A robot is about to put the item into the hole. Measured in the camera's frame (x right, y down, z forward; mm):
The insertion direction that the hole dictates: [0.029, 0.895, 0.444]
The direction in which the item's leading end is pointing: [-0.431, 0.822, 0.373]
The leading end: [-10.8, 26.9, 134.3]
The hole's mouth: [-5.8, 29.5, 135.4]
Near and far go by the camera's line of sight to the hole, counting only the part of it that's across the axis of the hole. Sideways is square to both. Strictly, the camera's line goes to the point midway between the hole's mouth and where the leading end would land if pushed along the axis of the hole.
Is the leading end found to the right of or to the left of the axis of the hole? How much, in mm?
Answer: 4.9 mm left
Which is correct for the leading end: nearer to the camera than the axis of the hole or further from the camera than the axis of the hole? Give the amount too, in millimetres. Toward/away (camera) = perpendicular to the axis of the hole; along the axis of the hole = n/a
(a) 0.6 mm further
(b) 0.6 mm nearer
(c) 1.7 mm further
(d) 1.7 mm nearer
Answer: a
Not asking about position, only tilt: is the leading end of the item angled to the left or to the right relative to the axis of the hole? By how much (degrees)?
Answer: 27 degrees left
